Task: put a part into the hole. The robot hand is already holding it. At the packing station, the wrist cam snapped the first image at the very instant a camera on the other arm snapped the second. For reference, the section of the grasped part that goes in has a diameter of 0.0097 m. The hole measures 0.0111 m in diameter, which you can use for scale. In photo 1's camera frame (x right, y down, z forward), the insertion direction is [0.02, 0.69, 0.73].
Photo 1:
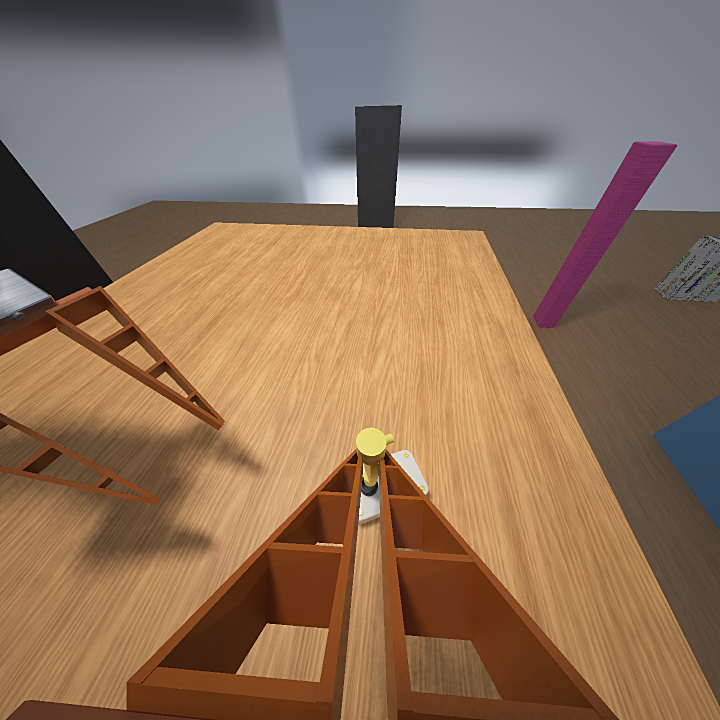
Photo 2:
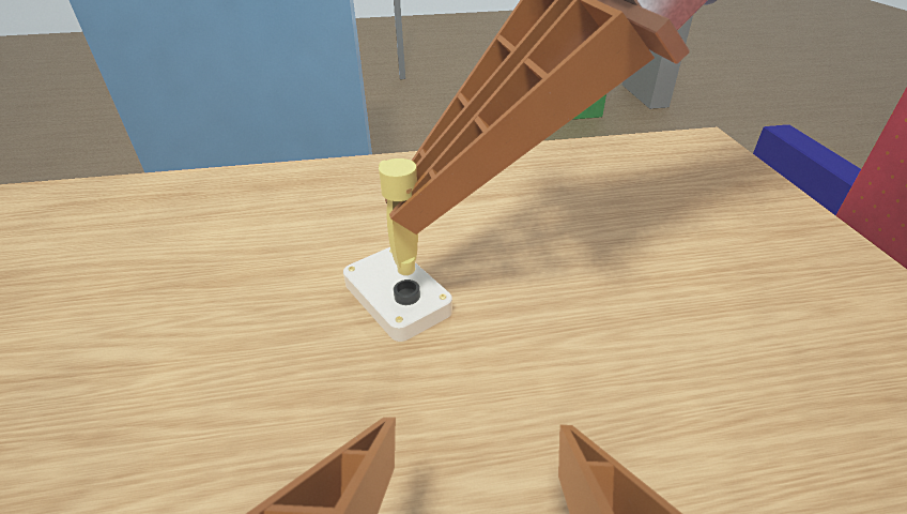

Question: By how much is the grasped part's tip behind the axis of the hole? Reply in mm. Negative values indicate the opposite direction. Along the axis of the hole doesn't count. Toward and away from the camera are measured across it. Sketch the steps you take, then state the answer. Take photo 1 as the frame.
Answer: Photo 1: lower end at [370, 479], hole at [368, 483]
Photo 2: lower end at [406, 270], hole at [406, 287]
Let g be the gap along the axis, d the offset away from photo 1's camera, and s the offset to the right in photo 1
s ≈ 1.1 mm
In photo 1 it looks 2.7 mm out along the axis: 0.31 g + 0.95 d - 0.01 s = 2.7
In photo 2 it looks 9.4 mm out along the axis: 0.75 g - 0.09 d + 0.66 s = 9.4
Solving: g = 11.5 mm, d = -0.9 mm
=> -0.9
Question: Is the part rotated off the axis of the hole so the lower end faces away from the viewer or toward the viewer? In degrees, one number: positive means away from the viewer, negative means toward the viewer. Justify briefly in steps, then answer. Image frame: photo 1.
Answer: If it were straight, the part would be seen about 19° from end-on
It's seen about 19° from end-on
Its tail end leans 19 - 19 = 0°
=> 0
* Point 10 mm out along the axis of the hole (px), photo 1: [368, 479]
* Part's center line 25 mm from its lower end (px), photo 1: [370, 466]
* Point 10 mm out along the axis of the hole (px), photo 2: [405, 273]
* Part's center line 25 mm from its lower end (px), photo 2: [403, 232]
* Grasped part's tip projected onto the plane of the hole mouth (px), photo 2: [407, 286]
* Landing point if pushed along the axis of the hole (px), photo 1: [370, 485]
